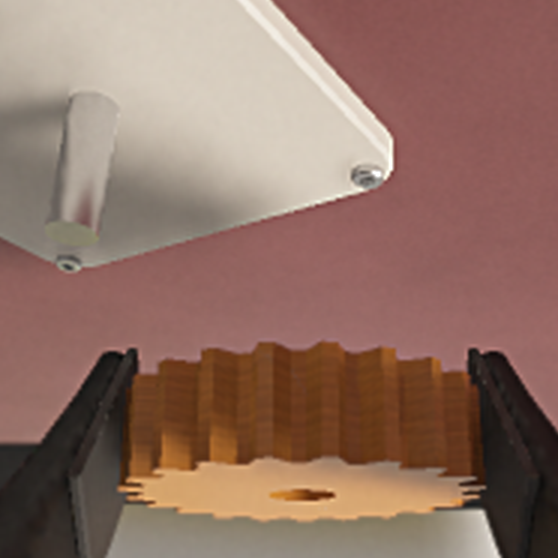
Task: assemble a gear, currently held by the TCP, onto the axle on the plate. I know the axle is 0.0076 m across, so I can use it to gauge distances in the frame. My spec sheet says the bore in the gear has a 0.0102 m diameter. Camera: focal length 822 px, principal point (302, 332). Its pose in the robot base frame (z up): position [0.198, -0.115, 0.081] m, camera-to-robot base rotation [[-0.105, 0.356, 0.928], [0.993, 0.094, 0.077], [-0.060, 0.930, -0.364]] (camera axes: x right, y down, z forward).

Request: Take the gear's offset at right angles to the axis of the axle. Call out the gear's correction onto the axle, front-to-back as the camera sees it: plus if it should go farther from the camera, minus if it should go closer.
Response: -11.9 mm
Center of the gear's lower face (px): (302, 400)
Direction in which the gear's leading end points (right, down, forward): [0.00, -0.94, 0.35]

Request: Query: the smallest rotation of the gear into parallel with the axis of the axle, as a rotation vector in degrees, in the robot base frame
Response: [3, 0, 0]

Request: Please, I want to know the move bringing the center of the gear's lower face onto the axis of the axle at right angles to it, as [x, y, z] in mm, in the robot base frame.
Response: [-14.2, -35.9, 0.0]
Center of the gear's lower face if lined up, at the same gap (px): (50, 347)
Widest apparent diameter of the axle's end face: 55 px
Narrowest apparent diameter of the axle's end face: 23 px
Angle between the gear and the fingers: 46.4°
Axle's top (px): (71, 233)
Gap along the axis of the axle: 1.74 cm

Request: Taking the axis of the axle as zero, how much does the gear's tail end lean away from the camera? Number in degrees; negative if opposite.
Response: 0.1

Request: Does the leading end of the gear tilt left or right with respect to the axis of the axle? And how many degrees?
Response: Left, 3.5°

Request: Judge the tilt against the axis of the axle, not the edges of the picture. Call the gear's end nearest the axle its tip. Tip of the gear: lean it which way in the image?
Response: Right
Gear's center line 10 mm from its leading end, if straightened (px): (298, 463)

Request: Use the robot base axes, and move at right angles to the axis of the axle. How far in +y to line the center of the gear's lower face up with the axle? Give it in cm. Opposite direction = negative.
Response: -3.59
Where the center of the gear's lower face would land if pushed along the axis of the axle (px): (308, 297)
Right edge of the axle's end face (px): (98, 237)
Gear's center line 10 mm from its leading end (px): (302, 464)
